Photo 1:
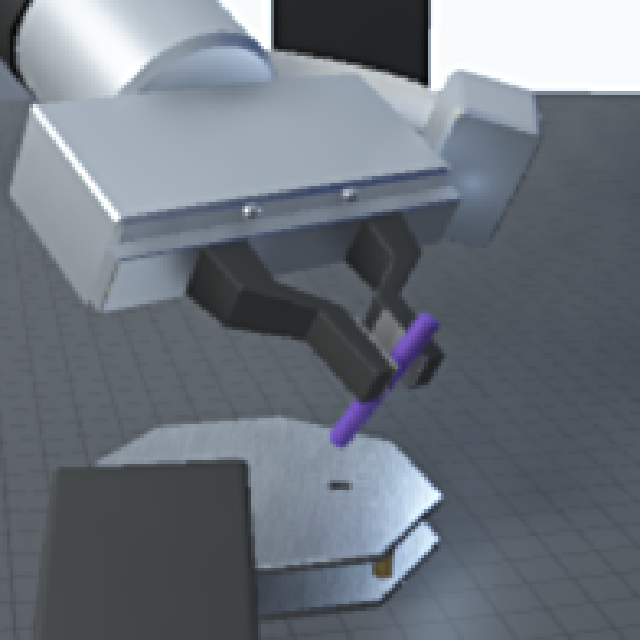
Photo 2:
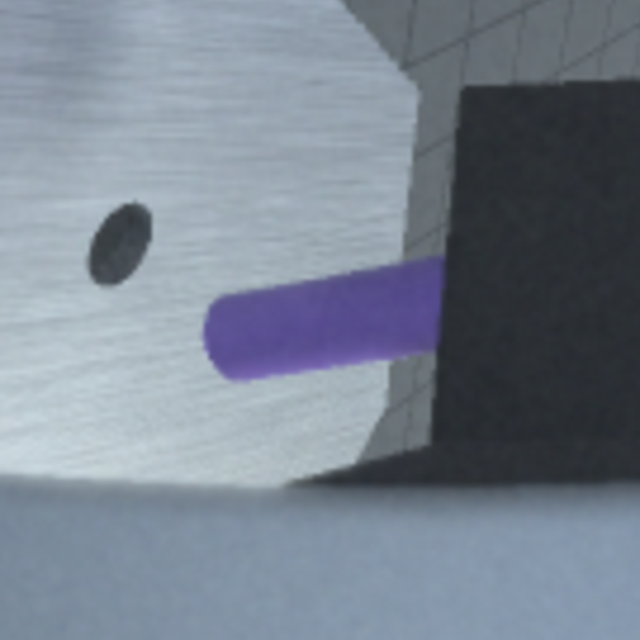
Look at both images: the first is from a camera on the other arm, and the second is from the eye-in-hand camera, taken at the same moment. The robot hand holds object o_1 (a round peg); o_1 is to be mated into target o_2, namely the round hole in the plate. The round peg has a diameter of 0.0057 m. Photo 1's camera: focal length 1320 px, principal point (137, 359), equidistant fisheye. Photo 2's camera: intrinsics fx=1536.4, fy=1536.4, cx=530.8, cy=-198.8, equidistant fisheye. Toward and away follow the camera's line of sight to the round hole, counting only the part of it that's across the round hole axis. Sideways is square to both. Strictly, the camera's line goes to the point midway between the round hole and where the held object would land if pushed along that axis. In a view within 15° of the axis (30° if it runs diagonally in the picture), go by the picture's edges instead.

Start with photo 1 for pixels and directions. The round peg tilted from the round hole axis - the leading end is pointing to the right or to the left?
left

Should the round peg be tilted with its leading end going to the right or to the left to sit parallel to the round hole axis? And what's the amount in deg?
right, 33.0°

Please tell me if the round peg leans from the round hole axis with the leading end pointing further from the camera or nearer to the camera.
further

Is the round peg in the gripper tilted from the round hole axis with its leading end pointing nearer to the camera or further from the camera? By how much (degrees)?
further, 1.8°

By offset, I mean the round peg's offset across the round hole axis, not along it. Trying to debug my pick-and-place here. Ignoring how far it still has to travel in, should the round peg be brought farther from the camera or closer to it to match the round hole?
Closer
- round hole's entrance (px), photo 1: (339, 486)
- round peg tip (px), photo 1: (335, 443)
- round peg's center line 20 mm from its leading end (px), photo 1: (381, 383)
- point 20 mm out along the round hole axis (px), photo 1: (343, 413)
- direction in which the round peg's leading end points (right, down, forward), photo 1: [-0.52, 0.76, 0.39]
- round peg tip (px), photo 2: (221, 340)
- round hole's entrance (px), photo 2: (120, 245)
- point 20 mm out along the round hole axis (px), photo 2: (354, 372)
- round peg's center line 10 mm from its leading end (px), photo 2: (350, 318)
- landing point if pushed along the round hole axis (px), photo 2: (97, 268)
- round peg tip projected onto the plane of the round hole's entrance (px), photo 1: (333, 482)

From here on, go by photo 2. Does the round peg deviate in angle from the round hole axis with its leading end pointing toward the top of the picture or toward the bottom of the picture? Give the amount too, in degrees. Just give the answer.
down, 30.2°

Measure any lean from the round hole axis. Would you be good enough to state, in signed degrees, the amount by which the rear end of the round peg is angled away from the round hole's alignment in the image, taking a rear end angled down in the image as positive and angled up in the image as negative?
-30.2°
